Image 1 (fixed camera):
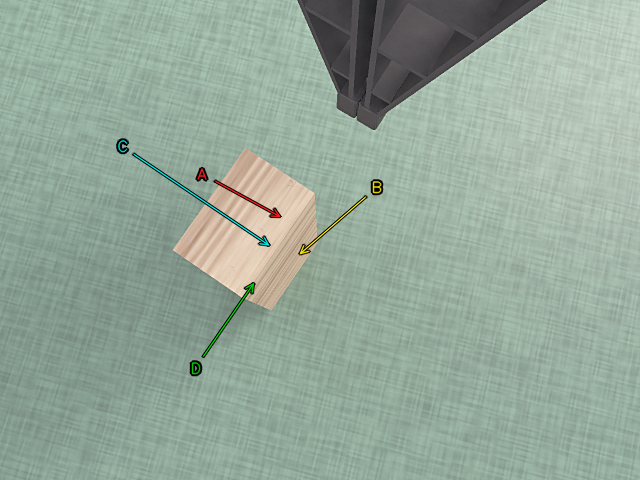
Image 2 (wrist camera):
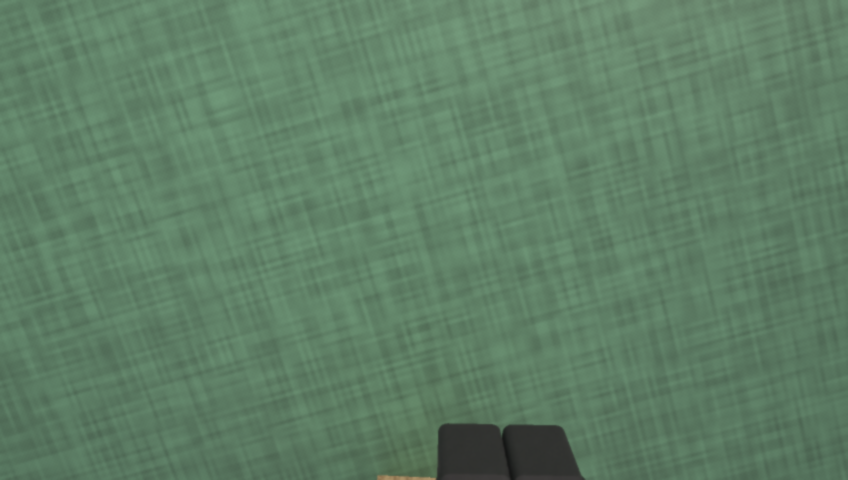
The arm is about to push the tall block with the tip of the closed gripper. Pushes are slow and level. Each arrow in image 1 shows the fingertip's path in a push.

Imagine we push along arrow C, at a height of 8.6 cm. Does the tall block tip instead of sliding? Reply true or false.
true
